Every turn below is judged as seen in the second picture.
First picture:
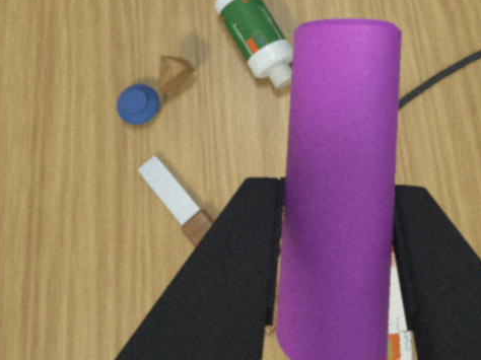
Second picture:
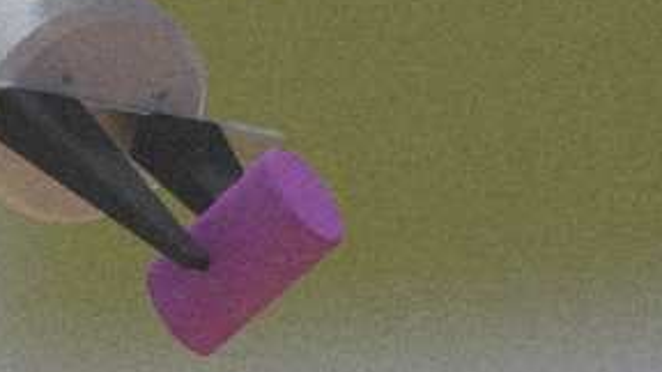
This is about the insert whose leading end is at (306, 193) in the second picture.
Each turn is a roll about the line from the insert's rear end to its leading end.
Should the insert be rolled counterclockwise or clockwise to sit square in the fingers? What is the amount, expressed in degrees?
clockwise, 16 deg

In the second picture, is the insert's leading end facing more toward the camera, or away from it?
toward

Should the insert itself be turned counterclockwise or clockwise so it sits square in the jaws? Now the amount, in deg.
clockwise, 16 deg
